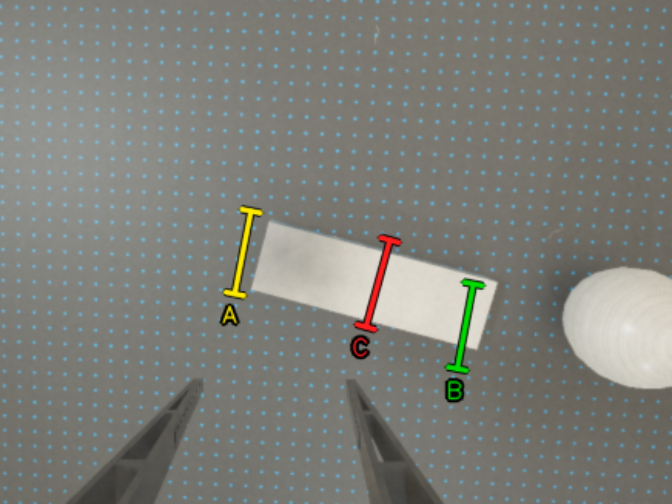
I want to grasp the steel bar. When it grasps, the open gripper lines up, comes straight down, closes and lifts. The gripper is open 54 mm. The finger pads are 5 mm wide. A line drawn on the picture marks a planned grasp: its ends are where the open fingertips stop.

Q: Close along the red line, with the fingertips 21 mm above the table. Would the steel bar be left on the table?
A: Yes.
